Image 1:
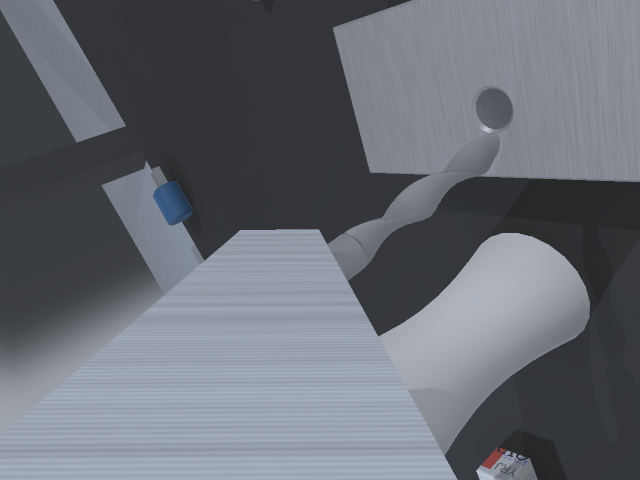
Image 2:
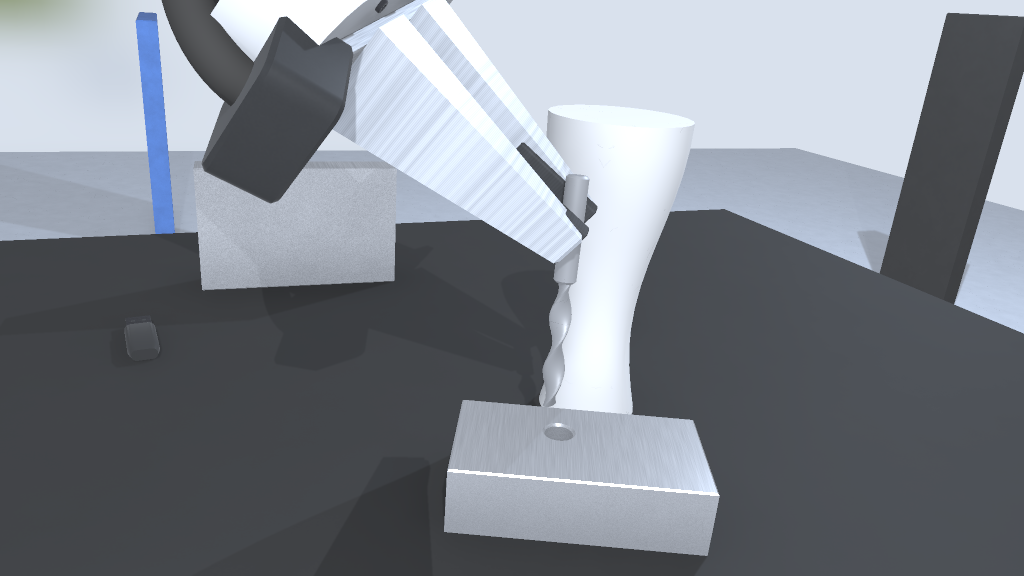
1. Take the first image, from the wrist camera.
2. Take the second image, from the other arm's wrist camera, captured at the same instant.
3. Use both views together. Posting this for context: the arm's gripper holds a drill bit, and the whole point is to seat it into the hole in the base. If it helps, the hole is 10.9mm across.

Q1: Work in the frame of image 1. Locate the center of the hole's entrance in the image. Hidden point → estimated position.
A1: (491, 110)

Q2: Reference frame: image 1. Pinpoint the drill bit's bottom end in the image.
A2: (492, 146)

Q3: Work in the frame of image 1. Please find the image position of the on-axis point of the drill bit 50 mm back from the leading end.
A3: (351, 251)

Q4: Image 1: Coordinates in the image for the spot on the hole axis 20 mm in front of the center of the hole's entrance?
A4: (442, 135)

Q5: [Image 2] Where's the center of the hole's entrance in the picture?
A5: (558, 431)

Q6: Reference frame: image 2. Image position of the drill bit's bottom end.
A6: (549, 403)

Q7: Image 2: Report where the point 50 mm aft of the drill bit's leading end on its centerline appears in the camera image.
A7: (565, 279)

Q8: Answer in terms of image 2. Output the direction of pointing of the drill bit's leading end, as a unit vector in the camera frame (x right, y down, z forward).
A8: [-0.10, 0.96, 0.25]

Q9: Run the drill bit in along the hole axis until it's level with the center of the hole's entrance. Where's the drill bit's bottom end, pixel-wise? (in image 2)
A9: (547, 421)

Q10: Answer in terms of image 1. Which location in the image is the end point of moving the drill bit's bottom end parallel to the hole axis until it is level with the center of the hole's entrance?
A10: (510, 136)

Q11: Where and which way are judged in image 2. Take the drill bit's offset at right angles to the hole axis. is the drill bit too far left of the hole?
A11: yes

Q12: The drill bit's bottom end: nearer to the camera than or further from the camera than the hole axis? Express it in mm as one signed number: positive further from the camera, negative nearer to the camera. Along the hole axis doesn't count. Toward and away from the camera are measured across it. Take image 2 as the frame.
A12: +7.0

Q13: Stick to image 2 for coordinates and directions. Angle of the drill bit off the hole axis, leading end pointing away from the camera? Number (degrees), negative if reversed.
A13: -6

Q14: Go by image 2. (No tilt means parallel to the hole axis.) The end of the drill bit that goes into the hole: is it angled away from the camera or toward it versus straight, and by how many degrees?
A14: Toward the camera, 6°

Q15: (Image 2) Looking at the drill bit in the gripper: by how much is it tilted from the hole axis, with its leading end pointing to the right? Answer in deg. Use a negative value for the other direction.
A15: -1

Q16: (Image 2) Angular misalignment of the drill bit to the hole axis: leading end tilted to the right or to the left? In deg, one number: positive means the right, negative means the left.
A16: -1

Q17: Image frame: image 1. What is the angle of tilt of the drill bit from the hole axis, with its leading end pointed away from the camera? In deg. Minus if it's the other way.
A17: -4

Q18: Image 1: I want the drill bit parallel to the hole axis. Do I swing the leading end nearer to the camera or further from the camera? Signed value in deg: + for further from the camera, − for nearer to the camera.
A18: +4
